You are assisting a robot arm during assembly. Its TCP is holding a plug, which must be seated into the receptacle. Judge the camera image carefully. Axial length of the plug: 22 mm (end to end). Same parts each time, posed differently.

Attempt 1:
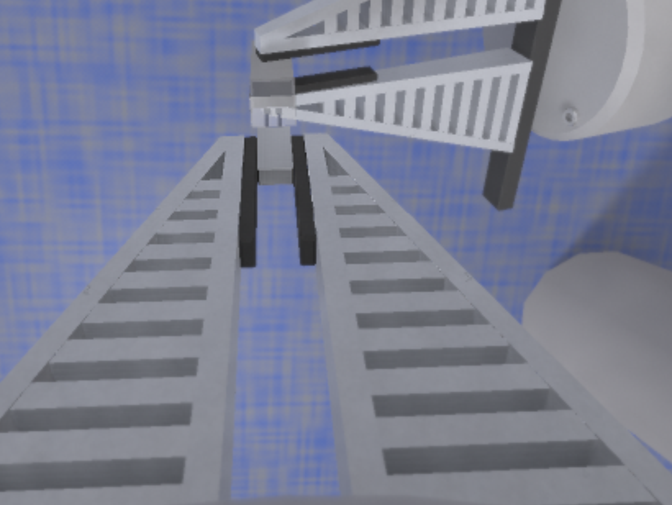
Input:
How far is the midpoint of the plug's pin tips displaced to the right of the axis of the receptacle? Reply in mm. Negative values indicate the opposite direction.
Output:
-0.1
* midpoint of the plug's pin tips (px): (272, 115)
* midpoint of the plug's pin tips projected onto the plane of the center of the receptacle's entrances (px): (272, 99)

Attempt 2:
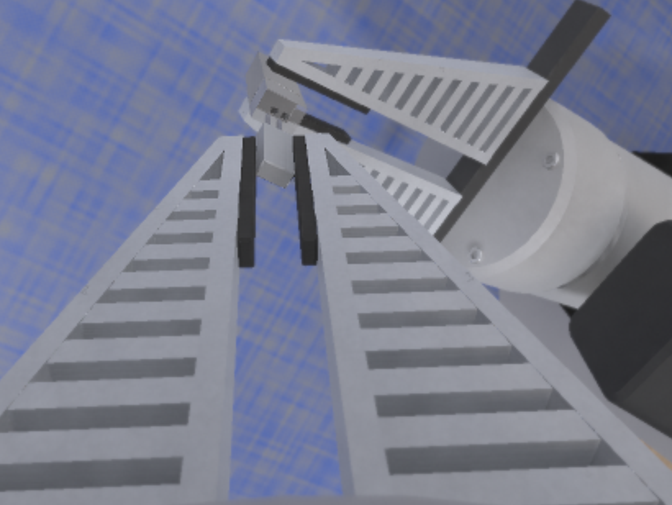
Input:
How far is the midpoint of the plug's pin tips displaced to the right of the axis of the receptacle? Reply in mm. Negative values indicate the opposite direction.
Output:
-1.4
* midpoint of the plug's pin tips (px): (273, 118)
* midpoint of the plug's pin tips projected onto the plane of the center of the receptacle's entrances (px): (271, 110)

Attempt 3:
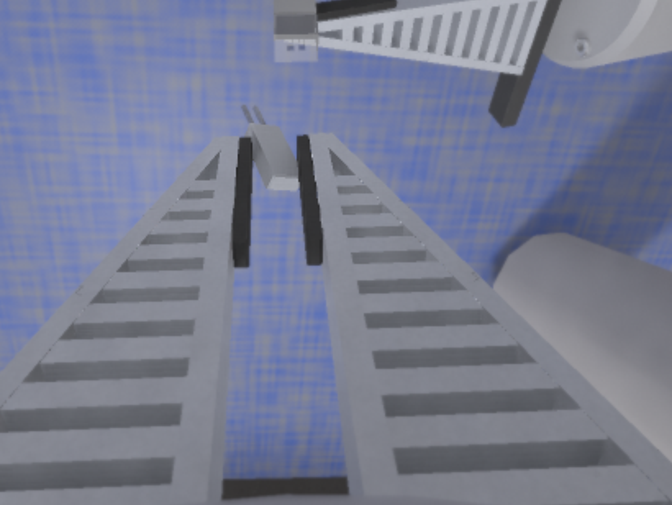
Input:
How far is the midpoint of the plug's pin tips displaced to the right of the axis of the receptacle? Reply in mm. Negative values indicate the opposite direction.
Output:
-9.9
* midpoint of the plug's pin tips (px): (249, 106)
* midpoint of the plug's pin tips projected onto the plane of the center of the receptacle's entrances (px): (251, 46)
